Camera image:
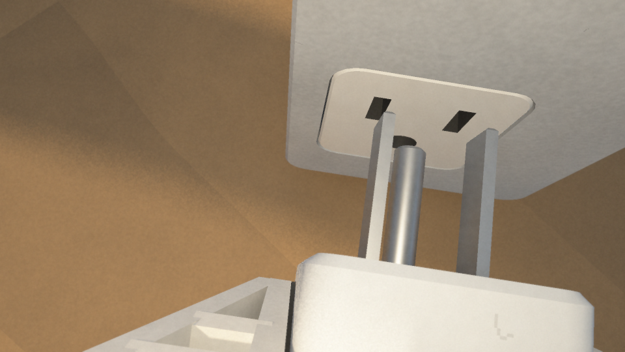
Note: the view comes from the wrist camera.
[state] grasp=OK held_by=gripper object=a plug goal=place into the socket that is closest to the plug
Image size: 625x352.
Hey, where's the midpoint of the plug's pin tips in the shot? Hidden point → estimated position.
[421, 138]
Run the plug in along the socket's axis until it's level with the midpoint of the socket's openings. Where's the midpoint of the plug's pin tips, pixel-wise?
[424, 99]
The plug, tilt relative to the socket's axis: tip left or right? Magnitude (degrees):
right, 2 degrees
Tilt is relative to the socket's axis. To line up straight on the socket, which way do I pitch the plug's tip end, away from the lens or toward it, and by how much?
Away from the lens, 6°
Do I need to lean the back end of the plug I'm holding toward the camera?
Yes.
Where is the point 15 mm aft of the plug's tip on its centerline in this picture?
[410, 245]
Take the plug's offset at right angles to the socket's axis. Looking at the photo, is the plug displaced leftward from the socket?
No
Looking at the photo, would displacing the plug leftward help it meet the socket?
Yes
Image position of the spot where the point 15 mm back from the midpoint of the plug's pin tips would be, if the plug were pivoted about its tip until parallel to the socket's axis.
[414, 244]
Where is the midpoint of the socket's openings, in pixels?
[408, 129]
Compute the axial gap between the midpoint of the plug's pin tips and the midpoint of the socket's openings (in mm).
6.1 mm
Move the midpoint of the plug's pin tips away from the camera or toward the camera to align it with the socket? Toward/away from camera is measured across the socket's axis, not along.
away
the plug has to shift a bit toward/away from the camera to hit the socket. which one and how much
away, 10.2 mm
